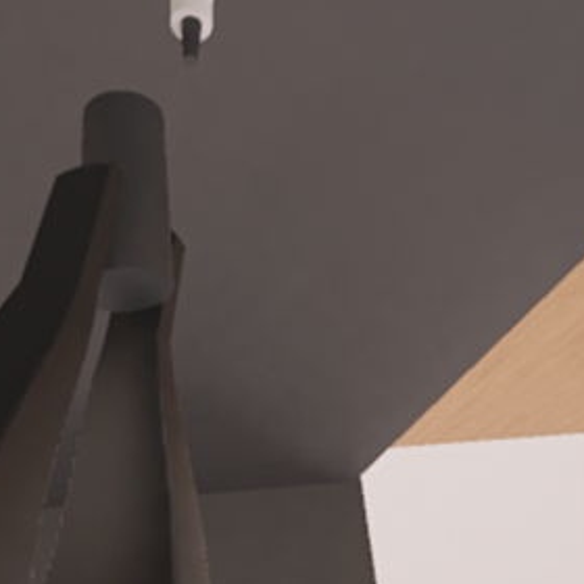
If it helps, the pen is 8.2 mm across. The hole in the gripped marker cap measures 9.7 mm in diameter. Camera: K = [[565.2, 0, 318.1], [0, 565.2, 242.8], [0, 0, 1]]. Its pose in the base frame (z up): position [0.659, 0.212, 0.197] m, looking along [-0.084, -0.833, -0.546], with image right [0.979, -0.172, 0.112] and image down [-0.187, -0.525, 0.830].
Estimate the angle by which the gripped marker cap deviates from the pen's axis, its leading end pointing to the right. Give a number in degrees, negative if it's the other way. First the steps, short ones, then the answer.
Leading end at (124, 117)
30 mm back along its center line: (126, 284)
If it were straight, that would be at (106, 281)
The difference has a component of 19.1 px to the right
At about 8.1 px/mm, that's 19.1 / 8.1 = 2.4 mm
Its back end leans asin(2.4 / 30) = 5° that way, so its leading end points to the left
Answer: -5
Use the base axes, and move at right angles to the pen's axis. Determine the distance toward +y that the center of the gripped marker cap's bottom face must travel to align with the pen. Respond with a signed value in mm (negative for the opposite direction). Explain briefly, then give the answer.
Move to the right ≈ 10.0 mm, along [0.90, -0.43, 0.00]
Move away from the viewer ≈ -1.9 mm, along [-0.43, -0.90, 0.00]
y: 10.0 × -0.43 + -1.9 × -0.9 = -2.6 mm
Answer: -2.6
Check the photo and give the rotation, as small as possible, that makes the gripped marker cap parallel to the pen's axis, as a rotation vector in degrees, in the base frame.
[-3, -4, 0]
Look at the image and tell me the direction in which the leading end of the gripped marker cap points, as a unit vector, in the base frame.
[-0.06, 0.05, -1.00]
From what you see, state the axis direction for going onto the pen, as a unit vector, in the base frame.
[0.00, 0.00, -1.00]
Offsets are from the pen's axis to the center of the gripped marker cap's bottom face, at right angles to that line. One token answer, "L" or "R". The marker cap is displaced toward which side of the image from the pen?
L
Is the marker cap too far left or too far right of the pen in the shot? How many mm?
Left, 10.0 mm
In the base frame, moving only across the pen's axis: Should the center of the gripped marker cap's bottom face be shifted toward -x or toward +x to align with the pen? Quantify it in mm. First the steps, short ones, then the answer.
Move to the right ≈ 10.0 mm, along [0.90, -0.43, 0.00]
Move away from the viewer ≈ -1.9 mm, along [-0.43, -0.90, 0.00]
x: 10.0 × 0.9 + -1.9 × -0.43 = 9.8 mm
Answer: 9.8 mm +x
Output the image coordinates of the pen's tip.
(190, 60)
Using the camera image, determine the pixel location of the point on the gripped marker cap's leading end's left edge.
(82, 115)
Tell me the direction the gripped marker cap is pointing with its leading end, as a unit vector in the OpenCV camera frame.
[-0.18, -0.84, 0.51]
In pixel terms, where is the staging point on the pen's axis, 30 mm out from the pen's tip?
(188, 195)
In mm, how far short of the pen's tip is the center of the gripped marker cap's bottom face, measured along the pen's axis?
13.8 mm
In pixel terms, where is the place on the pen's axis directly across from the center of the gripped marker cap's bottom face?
(189, 116)
